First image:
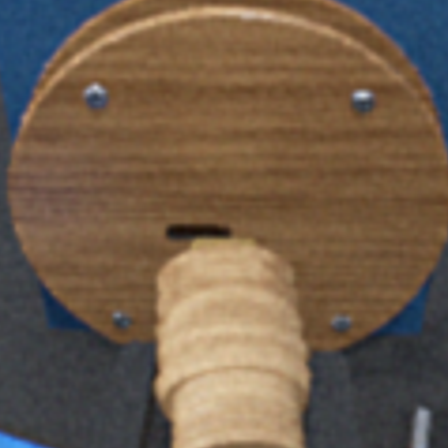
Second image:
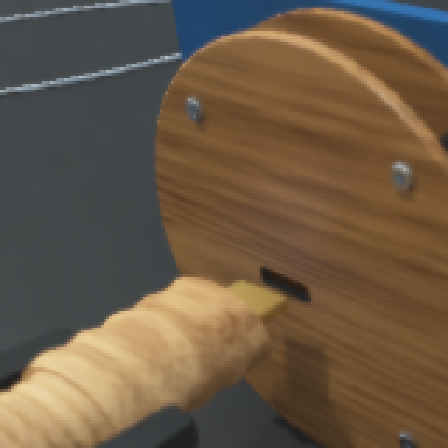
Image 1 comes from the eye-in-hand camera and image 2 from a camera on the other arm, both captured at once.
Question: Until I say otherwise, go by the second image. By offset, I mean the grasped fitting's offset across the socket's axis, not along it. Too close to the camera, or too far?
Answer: Too close.
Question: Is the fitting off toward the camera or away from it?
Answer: toward
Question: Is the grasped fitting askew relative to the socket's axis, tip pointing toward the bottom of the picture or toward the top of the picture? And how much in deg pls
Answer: down, 1°
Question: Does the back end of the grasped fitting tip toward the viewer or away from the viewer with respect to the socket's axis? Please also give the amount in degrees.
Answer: toward, 6°
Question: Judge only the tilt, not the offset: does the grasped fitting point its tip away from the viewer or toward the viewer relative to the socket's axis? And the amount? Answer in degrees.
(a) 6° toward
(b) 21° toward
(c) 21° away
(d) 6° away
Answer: d
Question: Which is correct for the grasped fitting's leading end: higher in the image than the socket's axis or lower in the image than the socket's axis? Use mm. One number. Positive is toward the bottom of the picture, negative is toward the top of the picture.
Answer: -0.6
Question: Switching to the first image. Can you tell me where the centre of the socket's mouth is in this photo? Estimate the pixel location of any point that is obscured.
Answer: [198, 233]
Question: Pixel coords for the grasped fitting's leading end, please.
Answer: [223, 244]
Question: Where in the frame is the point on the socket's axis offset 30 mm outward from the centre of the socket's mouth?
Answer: [190, 329]
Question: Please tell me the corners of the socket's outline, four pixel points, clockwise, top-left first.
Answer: [164, 224], [232, 225], [232, 241], [165, 240]
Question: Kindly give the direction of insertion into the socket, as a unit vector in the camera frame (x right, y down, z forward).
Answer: [0.01, -0.68, 0.73]
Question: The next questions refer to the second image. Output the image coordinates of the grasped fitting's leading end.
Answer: [263, 294]
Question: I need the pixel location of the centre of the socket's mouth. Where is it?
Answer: [285, 284]
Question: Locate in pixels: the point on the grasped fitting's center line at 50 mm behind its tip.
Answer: [52, 425]
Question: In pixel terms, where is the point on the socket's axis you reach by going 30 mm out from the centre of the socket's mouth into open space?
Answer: [174, 356]
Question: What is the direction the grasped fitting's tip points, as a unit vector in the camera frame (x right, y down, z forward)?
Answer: [0.61, -0.50, 0.61]
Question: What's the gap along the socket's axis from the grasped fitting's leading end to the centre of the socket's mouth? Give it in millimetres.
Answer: 10.8 mm
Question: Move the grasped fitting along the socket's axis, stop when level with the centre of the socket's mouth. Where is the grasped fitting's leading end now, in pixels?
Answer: [302, 269]
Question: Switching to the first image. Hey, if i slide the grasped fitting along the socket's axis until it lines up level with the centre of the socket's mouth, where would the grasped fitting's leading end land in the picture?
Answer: [225, 212]
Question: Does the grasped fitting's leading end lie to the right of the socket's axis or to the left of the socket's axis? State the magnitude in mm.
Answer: right, 5.3 mm
